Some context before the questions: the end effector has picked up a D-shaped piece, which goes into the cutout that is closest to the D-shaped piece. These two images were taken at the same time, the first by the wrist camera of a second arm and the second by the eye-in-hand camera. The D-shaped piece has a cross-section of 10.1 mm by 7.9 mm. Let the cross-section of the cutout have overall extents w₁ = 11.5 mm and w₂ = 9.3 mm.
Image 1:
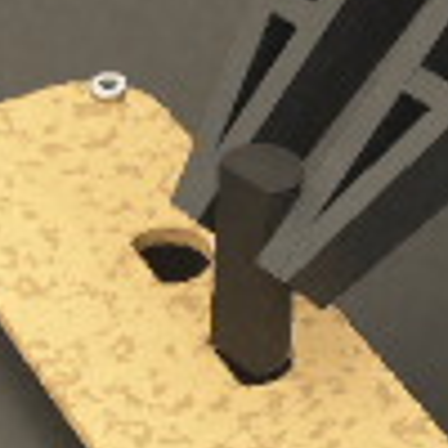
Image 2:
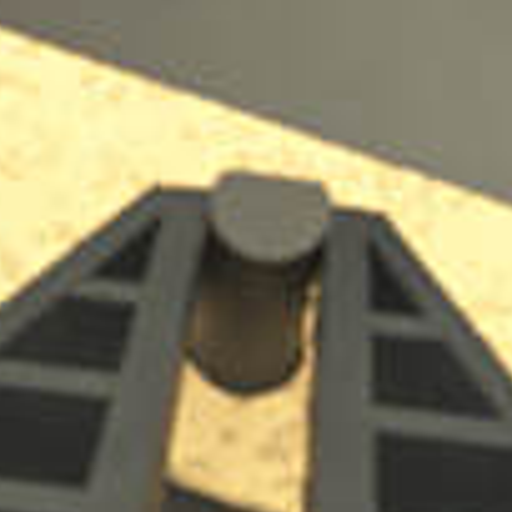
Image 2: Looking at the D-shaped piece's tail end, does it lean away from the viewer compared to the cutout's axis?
no
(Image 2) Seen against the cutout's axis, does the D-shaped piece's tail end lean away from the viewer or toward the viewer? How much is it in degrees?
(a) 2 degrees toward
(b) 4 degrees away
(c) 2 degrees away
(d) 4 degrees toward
d
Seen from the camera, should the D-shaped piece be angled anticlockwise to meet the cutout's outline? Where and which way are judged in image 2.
No
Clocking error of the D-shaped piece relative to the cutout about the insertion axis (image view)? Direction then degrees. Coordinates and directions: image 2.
CCW 15 deg
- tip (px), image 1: (248, 349)
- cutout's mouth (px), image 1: (248, 354)
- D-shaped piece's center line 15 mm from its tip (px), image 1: (255, 252)
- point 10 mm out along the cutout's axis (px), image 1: (249, 293)
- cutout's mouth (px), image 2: (247, 342)
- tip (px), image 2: (247, 337)
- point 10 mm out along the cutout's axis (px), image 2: (253, 289)
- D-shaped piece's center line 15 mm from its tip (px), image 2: (259, 268)
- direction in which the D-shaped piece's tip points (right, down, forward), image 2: [-0.08, 0.54, 0.83]
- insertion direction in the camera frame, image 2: [-0.07, 0.61, 0.79]
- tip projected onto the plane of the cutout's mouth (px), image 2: (246, 341)
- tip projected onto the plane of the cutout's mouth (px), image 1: (248, 354)
